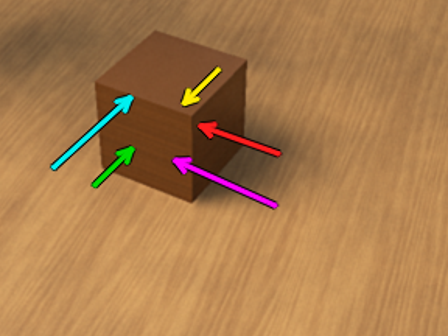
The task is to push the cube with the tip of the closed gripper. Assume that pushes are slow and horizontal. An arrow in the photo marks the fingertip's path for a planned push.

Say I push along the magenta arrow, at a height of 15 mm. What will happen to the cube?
It slides, and turns clockwise by about 30° (seen from above).

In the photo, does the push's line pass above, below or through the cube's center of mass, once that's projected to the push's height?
Below it

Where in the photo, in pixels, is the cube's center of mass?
[173, 115]

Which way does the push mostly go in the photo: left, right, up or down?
left

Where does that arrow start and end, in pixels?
From [274, 205] to [175, 160]
